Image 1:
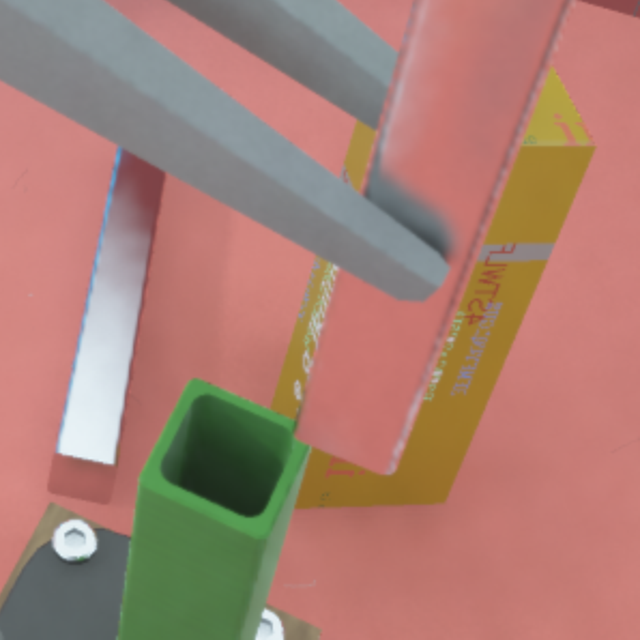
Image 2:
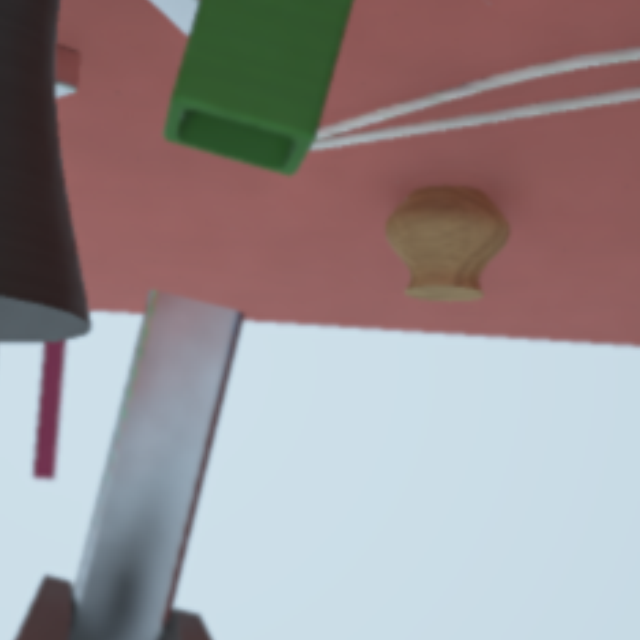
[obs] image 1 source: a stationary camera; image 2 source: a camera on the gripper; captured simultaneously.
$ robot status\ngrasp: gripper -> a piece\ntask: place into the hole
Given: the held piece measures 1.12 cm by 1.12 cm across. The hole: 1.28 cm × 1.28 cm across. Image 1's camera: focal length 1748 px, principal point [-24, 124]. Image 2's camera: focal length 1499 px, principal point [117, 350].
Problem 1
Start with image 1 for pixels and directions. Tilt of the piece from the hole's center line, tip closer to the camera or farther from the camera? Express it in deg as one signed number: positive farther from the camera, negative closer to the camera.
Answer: -1.7
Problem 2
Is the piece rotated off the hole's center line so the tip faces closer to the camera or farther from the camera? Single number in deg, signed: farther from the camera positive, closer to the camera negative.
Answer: -1.7
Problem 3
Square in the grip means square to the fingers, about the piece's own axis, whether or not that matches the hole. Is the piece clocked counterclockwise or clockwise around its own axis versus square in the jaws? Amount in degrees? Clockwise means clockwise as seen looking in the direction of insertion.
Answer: 4.7 deg counterclockwise
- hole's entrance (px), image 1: [227, 454]
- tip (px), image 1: [357, 415]
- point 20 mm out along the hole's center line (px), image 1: [247, 363]
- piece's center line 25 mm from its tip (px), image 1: [402, 278]
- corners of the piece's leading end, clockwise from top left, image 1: [323, 354], [424, 394], [392, 479], [288, 436]
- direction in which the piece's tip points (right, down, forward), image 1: [-0.01, 0.65, 0.76]
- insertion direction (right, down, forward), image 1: [0.01, 0.63, 0.78]
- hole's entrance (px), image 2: [235, 140]
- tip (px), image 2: [195, 309]
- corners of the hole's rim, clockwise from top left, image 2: [183, 105], [300, 139], [282, 171], [174, 140]
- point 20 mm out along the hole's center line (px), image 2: [186, 312]
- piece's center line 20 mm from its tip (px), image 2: [153, 476]
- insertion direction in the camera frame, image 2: [0.28, -0.95, 0.15]
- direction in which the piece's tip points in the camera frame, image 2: [0.25, -0.96, 0.15]
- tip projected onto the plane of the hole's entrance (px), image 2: [234, 172]
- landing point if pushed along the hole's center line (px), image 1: [332, 490]
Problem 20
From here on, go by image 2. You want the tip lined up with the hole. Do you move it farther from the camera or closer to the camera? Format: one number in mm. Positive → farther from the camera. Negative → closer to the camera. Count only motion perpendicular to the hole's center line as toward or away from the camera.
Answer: -12.3
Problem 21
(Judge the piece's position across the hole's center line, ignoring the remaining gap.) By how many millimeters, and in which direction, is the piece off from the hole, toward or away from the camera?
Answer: 12.3 mm away from the camera
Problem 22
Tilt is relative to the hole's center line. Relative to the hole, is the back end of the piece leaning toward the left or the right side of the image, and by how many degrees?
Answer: Toward the right side, 1.7 degrees
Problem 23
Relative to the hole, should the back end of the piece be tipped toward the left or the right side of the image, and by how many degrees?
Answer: Toward the left side, 1.7 degrees
